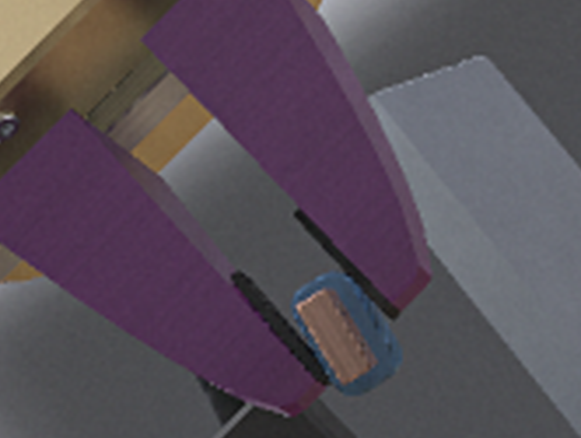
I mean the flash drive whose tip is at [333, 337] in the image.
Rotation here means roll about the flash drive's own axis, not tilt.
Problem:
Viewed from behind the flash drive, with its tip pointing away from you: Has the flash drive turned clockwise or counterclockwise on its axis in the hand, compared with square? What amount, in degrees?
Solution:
13 degrees counterclockwise

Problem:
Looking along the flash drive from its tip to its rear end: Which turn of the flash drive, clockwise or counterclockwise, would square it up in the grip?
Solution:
Counterclockwise

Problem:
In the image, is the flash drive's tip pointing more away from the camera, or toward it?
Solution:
Toward
